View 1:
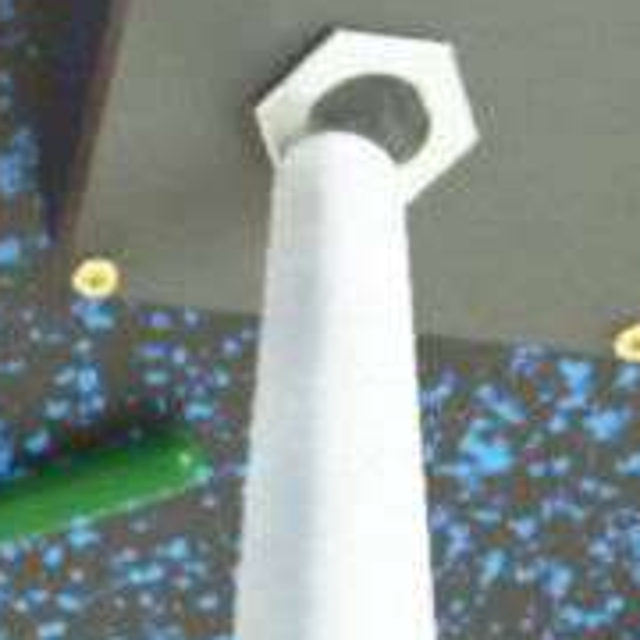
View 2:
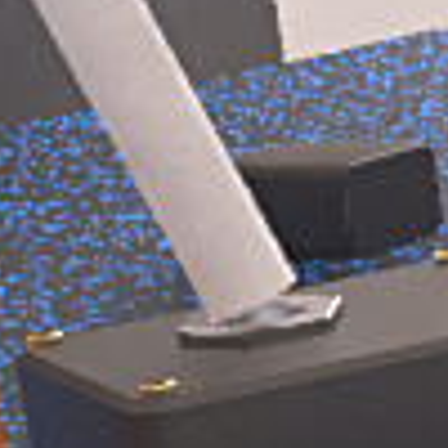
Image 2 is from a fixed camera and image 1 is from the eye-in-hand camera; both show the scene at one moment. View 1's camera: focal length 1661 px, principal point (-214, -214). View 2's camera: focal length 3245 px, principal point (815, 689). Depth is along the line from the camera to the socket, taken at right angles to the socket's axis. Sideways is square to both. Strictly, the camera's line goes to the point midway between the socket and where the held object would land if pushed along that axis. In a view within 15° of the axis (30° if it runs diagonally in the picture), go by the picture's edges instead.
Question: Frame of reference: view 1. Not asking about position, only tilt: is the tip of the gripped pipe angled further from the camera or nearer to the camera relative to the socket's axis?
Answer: further
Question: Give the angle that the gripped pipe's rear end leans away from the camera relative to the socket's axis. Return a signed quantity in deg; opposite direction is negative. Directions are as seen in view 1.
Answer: -17
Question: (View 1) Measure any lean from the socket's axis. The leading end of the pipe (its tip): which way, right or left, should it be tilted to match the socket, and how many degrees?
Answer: Left, 10°
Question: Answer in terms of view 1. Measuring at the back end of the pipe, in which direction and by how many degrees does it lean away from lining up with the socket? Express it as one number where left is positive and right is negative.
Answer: +10°
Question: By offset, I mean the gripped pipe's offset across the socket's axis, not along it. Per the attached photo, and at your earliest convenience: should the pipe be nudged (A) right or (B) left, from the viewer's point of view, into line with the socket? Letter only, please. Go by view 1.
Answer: A
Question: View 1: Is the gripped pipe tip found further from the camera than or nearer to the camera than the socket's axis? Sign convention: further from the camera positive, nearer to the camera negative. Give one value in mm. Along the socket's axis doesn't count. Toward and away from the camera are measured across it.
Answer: +4.1
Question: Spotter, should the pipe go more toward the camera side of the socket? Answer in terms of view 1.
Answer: Yes
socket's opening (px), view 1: (368, 126)
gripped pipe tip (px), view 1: (336, 189)
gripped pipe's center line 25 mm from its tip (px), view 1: (335, 284)
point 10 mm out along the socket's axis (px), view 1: (393, 173)
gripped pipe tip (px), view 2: (254, 300)
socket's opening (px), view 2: (259, 312)
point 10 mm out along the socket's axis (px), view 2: (250, 252)
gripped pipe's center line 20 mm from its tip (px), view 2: (192, 189)
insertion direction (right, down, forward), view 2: [0.10, 0.94, 0.31]
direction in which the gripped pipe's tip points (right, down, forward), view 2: [0.43, 0.84, 0.33]
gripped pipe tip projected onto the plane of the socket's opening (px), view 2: (257, 322)
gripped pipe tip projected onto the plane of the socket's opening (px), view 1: (328, 171)
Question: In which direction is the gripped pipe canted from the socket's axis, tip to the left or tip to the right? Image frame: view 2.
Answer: right
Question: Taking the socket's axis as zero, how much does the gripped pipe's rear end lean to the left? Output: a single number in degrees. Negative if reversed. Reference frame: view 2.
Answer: +20
